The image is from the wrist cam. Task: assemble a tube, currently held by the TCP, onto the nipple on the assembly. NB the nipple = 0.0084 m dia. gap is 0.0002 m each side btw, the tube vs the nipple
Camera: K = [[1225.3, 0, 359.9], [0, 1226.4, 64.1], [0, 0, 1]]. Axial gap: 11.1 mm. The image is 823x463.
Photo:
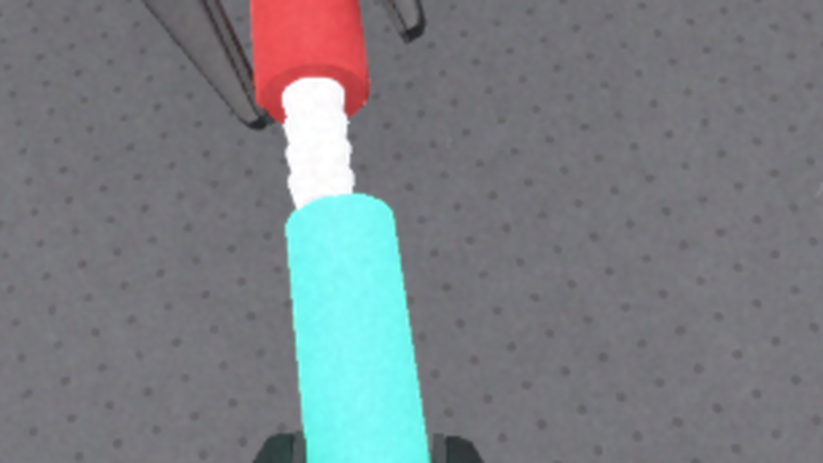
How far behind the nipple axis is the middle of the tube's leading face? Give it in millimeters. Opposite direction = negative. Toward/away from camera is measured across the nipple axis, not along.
-14.7
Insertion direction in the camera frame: [-0.10, -0.78, 0.62]
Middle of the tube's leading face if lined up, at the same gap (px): [331, 287]
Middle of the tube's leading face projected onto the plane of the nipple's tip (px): [331, 139]
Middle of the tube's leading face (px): [339, 221]
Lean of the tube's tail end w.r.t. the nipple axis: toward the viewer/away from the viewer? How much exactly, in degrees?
0.0°
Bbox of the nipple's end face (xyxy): [297, 193, 349, 221]
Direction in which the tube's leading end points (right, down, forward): [-0.11, -0.78, 0.62]
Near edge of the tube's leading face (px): [337, 192]
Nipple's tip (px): [323, 208]
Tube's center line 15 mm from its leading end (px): [354, 347]
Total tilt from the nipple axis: 0.7°
